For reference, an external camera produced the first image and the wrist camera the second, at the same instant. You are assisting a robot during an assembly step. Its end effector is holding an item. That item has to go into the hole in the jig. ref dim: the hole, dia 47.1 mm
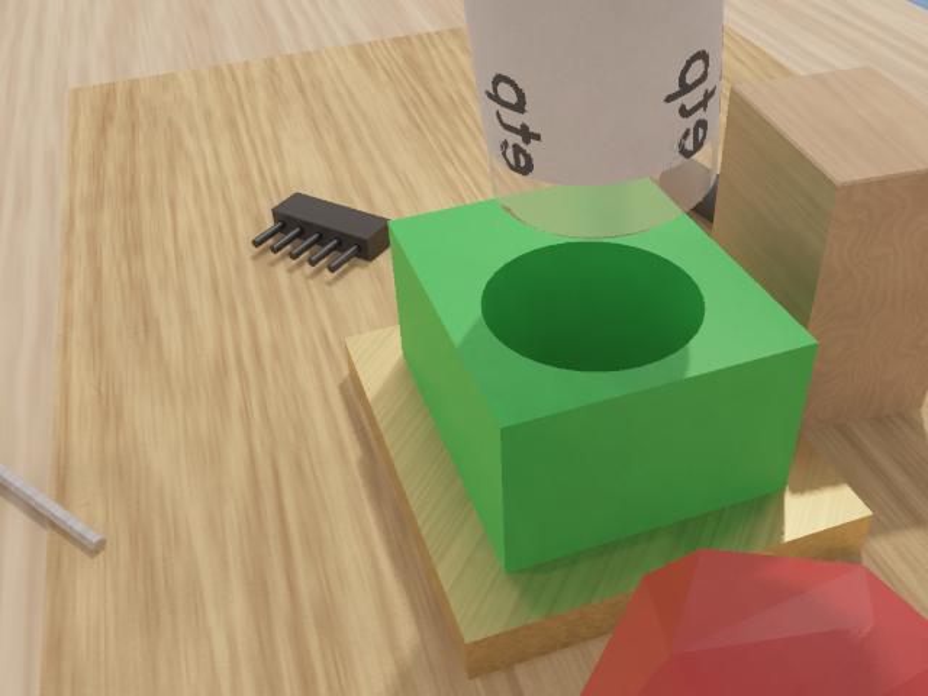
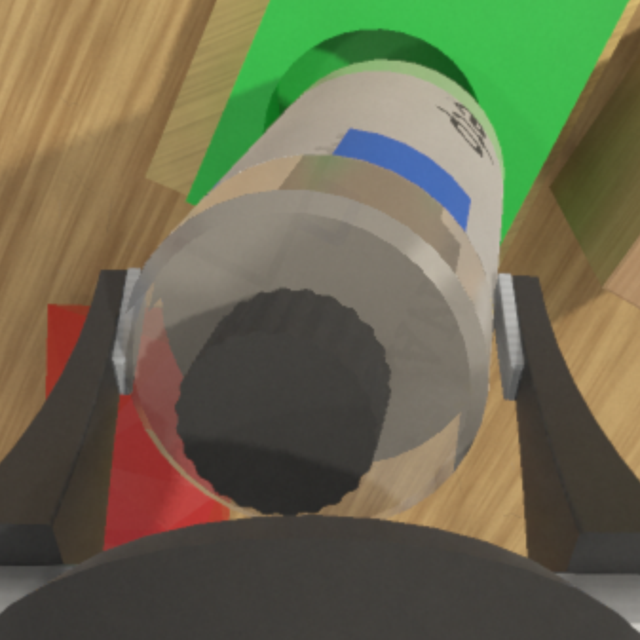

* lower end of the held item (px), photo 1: [602, 176]
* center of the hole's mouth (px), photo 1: [591, 300]
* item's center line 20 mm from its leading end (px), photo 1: [597, 84]
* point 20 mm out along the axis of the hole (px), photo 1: [594, 219]
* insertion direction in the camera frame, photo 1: [0.05, 0.78, 0.62]
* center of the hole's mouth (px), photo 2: [373, 139]
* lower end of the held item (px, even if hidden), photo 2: [387, 173]
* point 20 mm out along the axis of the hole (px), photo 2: [373, 164]
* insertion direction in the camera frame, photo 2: [0.04, -0.31, 0.95]
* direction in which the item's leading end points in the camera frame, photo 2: [0.18, -0.31, 0.94]
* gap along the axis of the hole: 28.2 mm
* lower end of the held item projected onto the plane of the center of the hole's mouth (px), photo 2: [385, 136]
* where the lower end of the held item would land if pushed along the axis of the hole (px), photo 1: [597, 294]
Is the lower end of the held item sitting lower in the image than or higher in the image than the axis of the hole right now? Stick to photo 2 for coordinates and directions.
higher
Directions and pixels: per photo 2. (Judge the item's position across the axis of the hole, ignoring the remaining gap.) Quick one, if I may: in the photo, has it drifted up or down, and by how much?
Up, 0.7 mm
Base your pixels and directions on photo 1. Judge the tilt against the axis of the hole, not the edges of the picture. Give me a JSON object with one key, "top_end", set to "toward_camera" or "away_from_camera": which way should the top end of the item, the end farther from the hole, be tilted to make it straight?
{"top_end": "away_from_camera"}
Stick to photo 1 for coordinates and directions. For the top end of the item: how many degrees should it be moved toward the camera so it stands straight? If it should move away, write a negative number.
-5.7°
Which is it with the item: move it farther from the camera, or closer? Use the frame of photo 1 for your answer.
Move it closer to the camera, 2.4 mm.
